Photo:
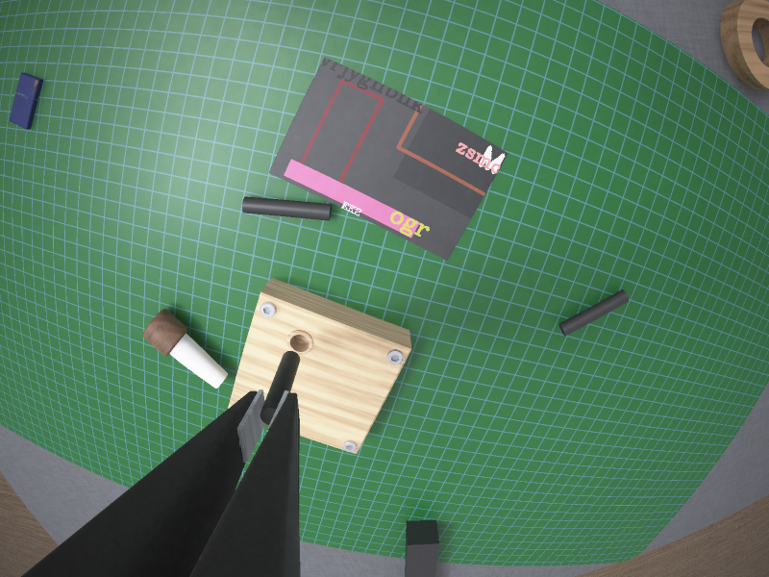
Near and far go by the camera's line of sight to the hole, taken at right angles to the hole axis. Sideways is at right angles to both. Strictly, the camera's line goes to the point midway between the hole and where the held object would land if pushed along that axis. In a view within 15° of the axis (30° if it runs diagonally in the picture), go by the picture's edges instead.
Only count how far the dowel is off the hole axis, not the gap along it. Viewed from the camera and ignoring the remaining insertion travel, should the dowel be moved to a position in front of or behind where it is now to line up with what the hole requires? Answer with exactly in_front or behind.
behind
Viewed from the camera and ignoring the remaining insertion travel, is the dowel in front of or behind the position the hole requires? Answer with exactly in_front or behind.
in_front
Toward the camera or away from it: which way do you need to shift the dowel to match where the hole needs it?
Away
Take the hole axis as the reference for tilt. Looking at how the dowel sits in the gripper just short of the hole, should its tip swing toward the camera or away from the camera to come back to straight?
Its tip should swing 2° toward the camera.
